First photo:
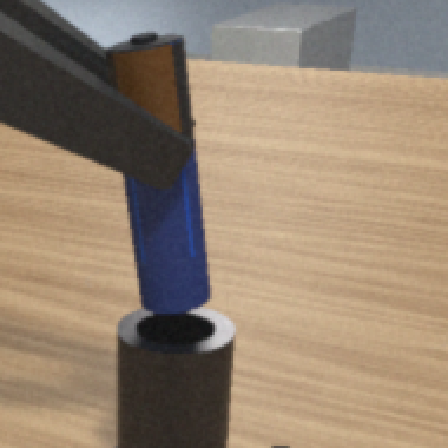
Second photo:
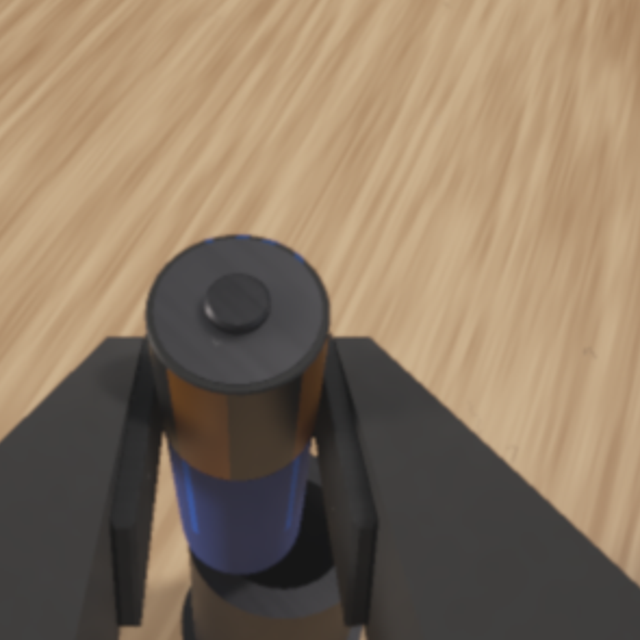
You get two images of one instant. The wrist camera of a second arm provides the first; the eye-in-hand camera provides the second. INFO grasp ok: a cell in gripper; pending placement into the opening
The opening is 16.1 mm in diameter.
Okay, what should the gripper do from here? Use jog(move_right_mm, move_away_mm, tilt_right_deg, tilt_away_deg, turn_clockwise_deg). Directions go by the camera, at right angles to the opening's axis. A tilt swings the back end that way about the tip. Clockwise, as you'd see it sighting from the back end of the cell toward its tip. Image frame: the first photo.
jog(0.0, -5.2, 8, -1, 0)
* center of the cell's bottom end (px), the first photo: [176, 301]
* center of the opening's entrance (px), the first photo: [175, 327]
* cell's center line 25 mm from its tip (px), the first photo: [161, 180]
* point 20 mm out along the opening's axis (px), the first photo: [178, 231]
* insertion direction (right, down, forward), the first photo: [0.03, 0.86, 0.51]
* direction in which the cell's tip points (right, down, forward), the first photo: [0.17, 0.87, 0.47]
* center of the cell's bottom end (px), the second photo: [240, 518]
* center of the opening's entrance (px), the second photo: [282, 530]
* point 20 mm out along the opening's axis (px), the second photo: [291, 448]
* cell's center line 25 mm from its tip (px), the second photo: [239, 437]
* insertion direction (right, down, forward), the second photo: [0.00, 0.63, 0.78]
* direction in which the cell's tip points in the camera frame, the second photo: [0.02, 0.51, 0.86]
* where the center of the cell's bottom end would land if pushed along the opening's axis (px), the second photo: [240, 531]
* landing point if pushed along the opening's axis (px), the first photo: [175, 317]
